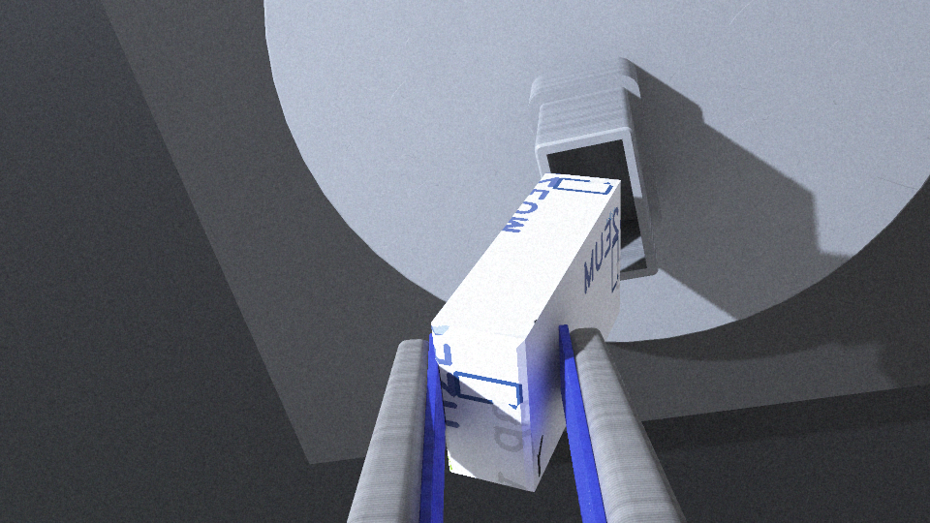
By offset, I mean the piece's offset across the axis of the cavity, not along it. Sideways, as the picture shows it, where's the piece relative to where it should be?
Too far left
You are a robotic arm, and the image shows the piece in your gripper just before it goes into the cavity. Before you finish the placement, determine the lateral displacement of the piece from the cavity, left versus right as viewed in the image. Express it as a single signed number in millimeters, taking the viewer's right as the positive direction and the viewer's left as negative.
-2.0 mm
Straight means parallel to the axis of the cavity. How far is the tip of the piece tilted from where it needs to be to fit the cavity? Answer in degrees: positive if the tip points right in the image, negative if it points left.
+17°
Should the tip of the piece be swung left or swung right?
It should be swung left.
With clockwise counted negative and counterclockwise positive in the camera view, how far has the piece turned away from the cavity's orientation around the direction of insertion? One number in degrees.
-11°
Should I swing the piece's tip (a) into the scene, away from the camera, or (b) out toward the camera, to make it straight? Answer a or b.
a
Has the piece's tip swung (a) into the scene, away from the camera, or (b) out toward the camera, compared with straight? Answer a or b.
b
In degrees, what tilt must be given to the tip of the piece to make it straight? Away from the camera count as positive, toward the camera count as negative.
+2°
